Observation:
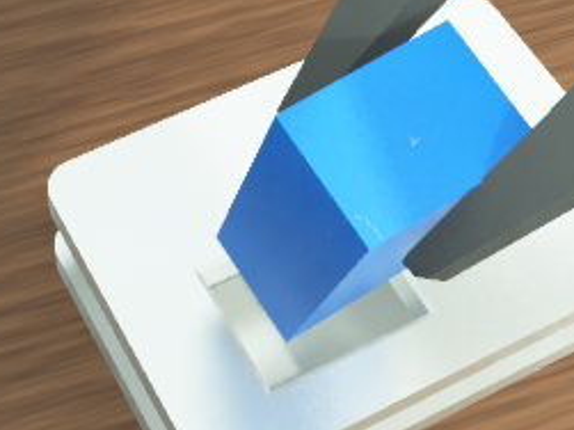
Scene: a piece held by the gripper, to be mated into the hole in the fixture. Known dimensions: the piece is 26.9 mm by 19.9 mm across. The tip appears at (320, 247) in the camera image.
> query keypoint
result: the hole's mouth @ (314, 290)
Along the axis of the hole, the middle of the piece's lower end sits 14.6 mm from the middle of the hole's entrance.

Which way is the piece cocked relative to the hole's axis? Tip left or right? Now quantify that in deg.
8° left

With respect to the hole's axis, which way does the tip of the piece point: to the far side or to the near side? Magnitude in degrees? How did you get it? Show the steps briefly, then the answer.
Tip at (320, 247)
30 mm back along its center line: (372, 179)
If it were straight, that would be at (349, 146)
The difference has a component of 23.6 px to the near side
At about 6.2 px/mm, that's 23.6 / 6.2 = 3.8 mm
Its top leans asin(3.8 / 30) = 7° that way, so its tip points to the far side
So: 7° to the far side

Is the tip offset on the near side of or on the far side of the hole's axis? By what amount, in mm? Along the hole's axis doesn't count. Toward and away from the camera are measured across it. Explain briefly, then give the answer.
Tip at (320, 247), hole at (314, 290)
Gap along the axis ≈ 14.6 mm
Pushed straight in, it lands at (308, 287)
Its miss has a component of 1.4 px to the far side
Scale that way ≈ 5.31 px/mm
Offset = 1.4 / 5.31 = 0.3 mm
So: 0.3 mm to the far side

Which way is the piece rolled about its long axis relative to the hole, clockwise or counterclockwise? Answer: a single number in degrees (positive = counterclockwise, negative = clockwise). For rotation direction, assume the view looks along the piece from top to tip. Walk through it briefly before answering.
Across its tip, its midline runs from (284, 196) to (356, 299)
Matched to the hole, that would run from (289, 193) to (351, 302)
So it's rolled about 6° counterclockwise
So: 6

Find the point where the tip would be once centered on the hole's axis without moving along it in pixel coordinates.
(327, 251)
